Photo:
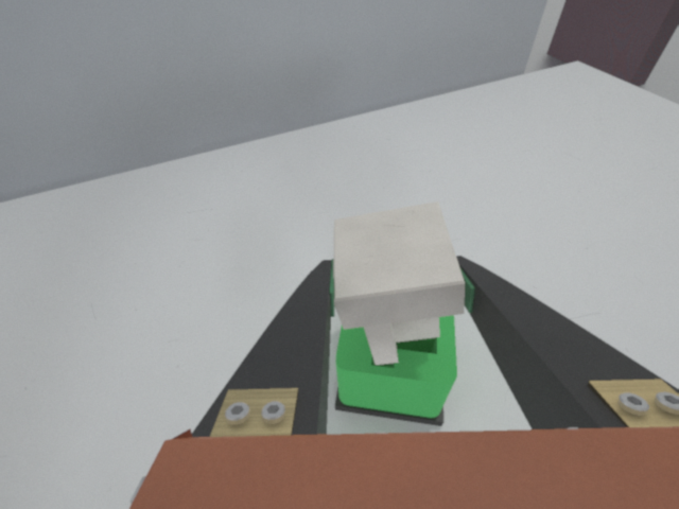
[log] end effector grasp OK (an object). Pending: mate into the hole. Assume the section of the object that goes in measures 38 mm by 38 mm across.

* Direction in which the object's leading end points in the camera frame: [0.22, 0.69, 0.69]
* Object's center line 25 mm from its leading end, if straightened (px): (409, 309)
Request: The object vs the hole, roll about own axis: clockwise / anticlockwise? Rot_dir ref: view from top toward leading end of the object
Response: Anticlockwise
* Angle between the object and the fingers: 68°
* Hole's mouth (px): (405, 340)
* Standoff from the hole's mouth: 13.2 mm
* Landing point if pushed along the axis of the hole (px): (403, 343)
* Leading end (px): (405, 332)
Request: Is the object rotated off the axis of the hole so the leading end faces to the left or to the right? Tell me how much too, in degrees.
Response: Right, 11°
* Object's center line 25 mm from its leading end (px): (400, 308)
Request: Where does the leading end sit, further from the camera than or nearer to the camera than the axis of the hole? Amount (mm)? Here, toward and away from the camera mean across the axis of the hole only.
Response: Nearer, 2.6 mm
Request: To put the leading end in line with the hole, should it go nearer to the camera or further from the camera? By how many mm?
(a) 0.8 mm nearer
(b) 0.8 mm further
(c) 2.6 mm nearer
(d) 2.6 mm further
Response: d
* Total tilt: 11°
